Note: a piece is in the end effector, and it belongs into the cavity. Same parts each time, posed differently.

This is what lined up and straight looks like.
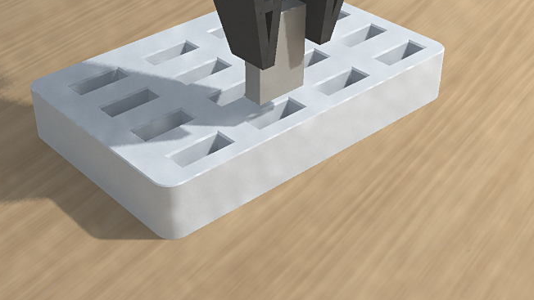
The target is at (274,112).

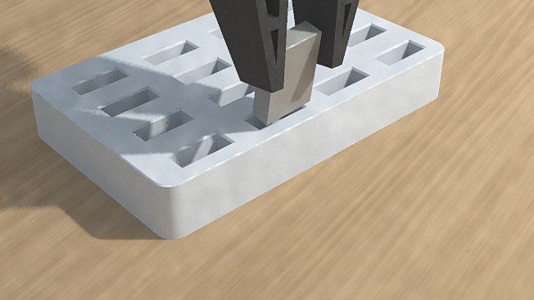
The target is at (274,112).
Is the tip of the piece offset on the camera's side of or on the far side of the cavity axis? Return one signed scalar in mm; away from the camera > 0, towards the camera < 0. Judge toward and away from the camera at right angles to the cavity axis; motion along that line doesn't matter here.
-1.8

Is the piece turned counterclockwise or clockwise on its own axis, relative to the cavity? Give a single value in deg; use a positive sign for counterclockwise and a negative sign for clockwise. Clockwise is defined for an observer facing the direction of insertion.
0

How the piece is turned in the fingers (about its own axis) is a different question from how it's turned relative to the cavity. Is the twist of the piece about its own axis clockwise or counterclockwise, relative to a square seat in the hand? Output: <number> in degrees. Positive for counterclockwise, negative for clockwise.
1

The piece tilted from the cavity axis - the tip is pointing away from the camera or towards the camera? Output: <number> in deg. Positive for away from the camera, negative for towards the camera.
11
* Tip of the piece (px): (281,108)

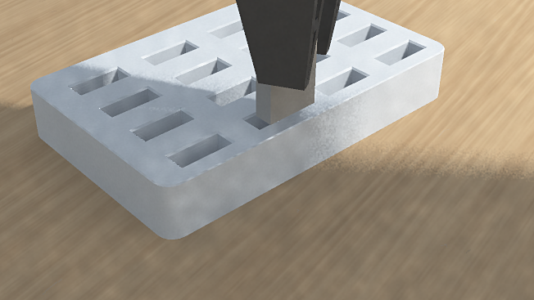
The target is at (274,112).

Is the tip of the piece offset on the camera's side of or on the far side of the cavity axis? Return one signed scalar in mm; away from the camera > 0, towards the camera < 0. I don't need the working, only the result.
-3.5

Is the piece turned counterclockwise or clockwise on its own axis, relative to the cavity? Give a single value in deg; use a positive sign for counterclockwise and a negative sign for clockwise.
-1

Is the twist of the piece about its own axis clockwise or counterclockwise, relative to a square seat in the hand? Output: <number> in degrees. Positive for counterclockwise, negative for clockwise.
-30

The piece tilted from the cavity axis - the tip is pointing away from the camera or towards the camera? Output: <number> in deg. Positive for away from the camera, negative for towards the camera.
2
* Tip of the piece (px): (285,110)

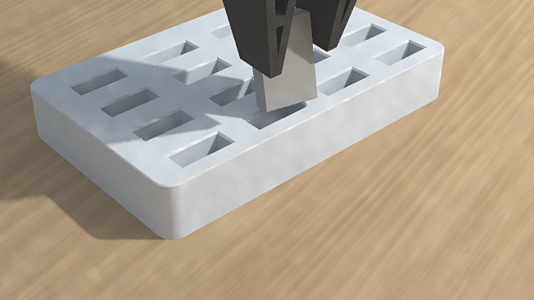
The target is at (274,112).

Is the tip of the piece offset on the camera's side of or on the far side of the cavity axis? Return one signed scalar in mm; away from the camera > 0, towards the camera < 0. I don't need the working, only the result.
2.5

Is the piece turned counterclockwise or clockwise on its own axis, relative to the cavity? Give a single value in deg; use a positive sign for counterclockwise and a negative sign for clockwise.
-13

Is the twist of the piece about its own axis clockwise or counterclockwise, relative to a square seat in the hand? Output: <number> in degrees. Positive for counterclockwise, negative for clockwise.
-12

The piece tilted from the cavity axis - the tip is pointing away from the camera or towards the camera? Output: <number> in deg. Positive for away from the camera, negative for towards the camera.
-12
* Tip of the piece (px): (287,102)

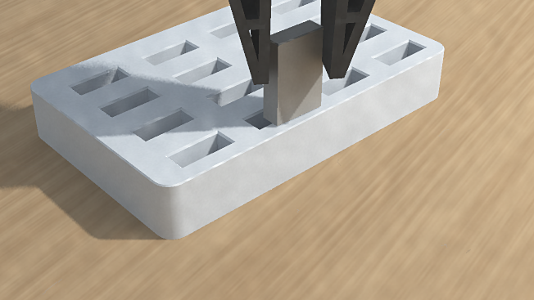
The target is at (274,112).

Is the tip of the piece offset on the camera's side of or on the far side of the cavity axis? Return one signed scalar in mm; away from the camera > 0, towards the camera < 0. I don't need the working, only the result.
-0.1

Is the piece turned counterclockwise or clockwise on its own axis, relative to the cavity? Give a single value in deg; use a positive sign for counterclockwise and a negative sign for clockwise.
-2

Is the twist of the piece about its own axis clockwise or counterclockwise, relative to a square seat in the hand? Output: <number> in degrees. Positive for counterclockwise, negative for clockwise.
31

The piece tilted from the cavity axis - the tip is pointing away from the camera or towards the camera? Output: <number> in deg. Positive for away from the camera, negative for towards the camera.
0
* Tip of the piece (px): (292,112)

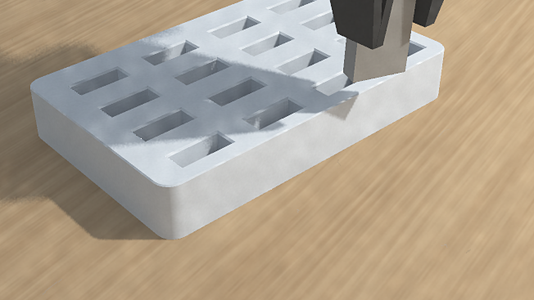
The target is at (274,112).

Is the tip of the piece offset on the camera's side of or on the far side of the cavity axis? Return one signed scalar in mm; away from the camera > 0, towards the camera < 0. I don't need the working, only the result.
8.0

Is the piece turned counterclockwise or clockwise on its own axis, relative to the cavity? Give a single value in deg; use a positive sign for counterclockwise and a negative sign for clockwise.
-19

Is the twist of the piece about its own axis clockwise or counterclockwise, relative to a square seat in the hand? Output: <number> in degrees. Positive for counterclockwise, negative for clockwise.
-19

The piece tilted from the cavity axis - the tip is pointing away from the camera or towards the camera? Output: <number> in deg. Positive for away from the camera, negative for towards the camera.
2
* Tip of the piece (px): (373,72)

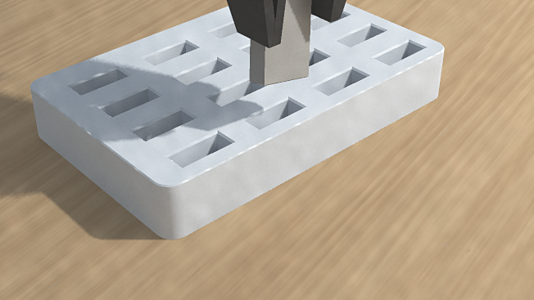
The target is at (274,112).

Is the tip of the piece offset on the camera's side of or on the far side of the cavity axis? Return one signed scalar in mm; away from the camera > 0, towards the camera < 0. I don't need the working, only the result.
-3.3

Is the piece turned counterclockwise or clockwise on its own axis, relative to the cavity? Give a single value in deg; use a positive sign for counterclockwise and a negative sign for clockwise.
0

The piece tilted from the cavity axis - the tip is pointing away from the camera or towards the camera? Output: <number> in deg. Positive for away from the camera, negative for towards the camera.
-16
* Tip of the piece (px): (279,79)

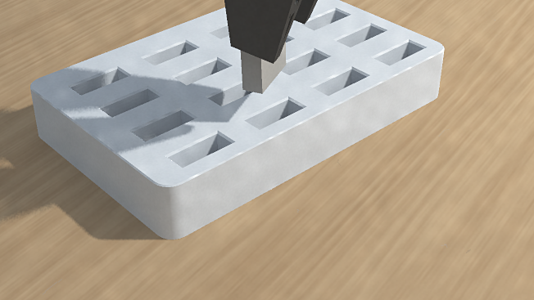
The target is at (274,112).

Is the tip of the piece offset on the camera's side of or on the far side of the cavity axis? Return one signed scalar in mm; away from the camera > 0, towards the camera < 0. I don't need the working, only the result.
3.4

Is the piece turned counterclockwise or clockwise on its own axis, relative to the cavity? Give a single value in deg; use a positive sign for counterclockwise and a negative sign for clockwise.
24

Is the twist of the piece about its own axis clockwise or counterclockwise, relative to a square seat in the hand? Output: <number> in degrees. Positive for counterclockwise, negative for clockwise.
1

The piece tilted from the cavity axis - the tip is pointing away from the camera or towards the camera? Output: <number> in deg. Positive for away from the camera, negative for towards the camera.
2
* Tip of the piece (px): (264,77)
